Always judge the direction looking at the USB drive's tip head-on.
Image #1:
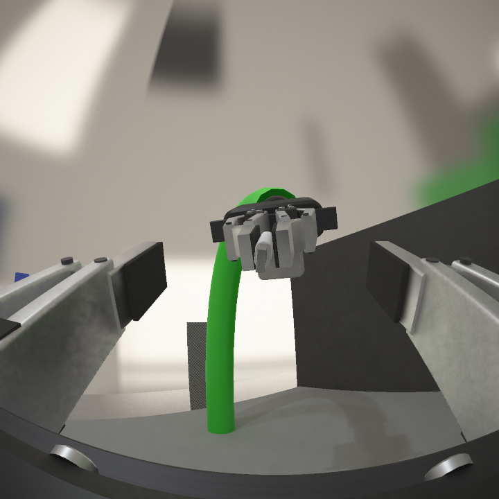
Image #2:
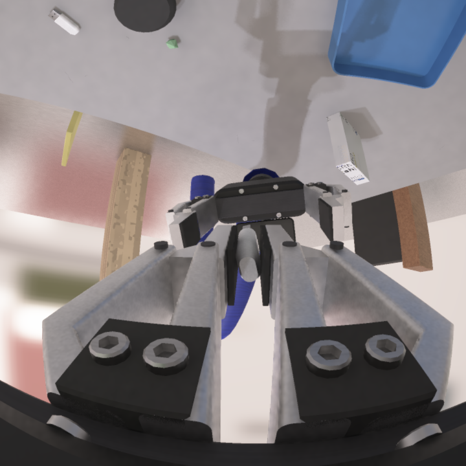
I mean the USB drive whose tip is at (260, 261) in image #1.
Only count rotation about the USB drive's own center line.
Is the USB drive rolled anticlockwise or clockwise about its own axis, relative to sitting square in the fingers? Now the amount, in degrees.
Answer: Clockwise, 12 deg
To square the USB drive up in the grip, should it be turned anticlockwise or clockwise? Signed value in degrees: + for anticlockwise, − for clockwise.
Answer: 12
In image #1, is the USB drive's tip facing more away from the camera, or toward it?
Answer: Toward
